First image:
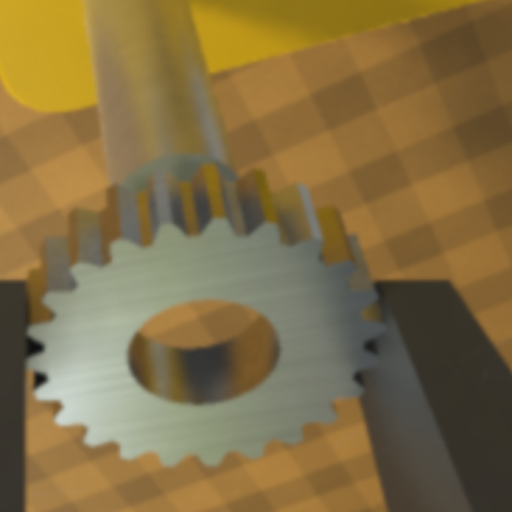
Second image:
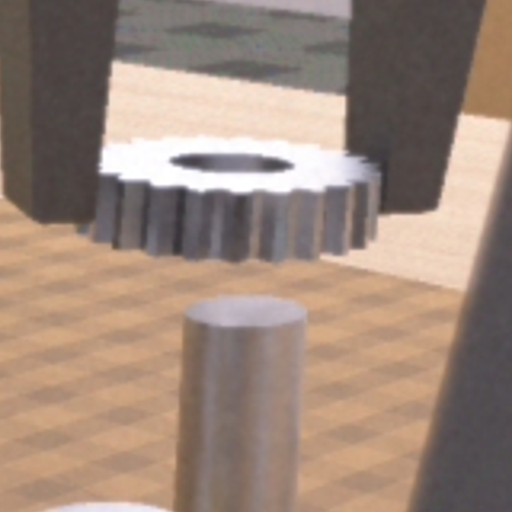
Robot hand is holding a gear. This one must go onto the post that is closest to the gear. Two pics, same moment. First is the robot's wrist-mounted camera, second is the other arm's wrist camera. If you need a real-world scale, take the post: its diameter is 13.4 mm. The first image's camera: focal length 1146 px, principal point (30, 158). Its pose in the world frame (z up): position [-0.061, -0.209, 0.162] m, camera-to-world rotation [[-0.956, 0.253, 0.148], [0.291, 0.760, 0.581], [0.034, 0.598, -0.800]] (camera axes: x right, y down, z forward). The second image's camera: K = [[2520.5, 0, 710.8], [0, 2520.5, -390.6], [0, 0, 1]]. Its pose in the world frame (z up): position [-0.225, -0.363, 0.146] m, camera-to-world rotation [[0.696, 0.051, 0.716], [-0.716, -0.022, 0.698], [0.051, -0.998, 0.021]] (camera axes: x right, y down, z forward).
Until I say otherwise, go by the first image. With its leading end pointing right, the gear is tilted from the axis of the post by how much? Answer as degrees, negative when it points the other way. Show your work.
Leading end at (194, 297)
10 mm back along its center line: (206, 374)
If it were straight, that would be at (210, 373)
The difference has a component of 4.0 px left
At about 10.91 px/mm, that's 4.0 / 10.91 = 0.4 mm
Its back end leans asin(0.4 / 10) = 2° that way, so its leading end points right
Final answer: 2

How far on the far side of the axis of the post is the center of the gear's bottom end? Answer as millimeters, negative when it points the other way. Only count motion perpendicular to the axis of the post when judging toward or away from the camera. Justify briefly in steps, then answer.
The first image: leading end at (194, 297), post at (179, 206)
The second image: leading end at (226, 230), post at (245, 310)
Let g be the gap along the axis, d the offset away from the first image's camera, and s the offset to the right in the first image
s ≈ -0.4 mm
In the first image it looks 9.2 mm out along the axis: 0.65 g + 0.76 d = 9.2
In the second image it looks 8.7 mm out along the axis: 0.97 g + 0.21 d - 0.14 s = 8.7
Solving: g = 7.7 mm, d = 5.5 mm
Final answer: 5.5
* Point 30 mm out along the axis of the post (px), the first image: (230, 441)
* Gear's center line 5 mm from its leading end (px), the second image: (230, 185)
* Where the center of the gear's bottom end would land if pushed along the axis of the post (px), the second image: (222, 299)
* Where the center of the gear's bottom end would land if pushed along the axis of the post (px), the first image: (183, 246)

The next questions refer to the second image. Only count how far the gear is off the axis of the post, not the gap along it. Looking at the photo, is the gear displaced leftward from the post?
Yes
